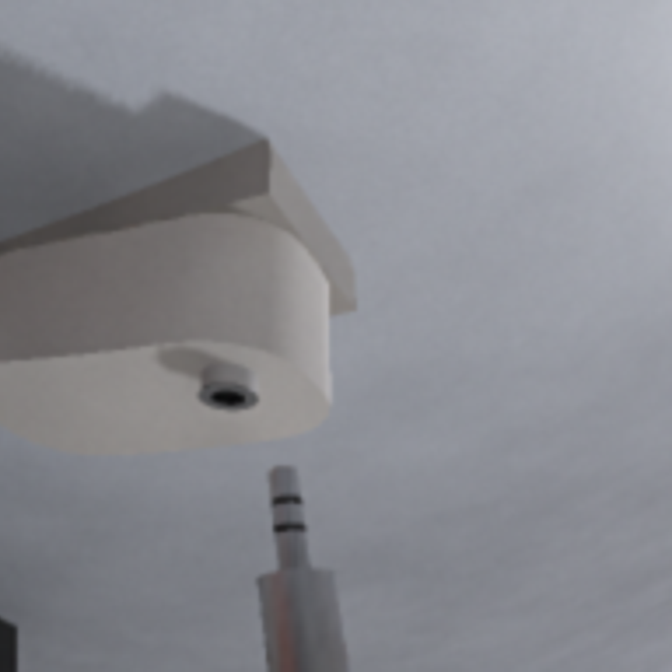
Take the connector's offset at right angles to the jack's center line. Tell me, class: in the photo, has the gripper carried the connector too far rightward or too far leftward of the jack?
It has carried it too far rightward.

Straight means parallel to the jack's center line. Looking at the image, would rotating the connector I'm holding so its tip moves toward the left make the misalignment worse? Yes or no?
Yes

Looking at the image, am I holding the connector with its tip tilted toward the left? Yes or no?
Yes
